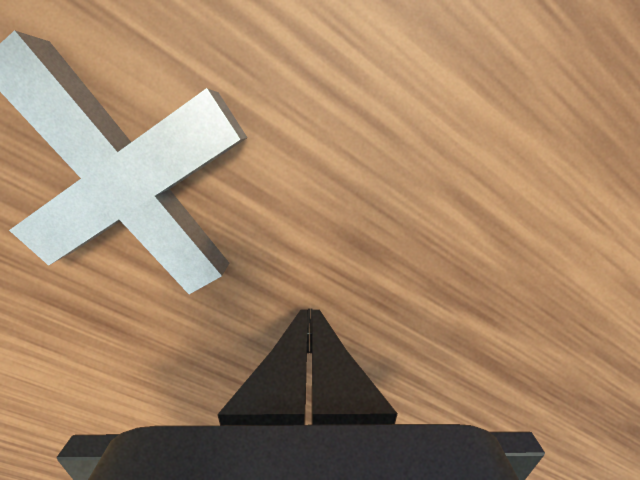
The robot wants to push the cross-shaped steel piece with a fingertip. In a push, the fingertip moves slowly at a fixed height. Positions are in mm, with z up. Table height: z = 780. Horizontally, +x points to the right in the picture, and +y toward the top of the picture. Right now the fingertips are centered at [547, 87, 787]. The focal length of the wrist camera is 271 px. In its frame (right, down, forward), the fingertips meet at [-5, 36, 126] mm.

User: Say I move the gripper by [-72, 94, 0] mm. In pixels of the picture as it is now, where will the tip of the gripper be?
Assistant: [81, 87]

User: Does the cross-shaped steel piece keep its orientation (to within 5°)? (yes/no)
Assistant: no
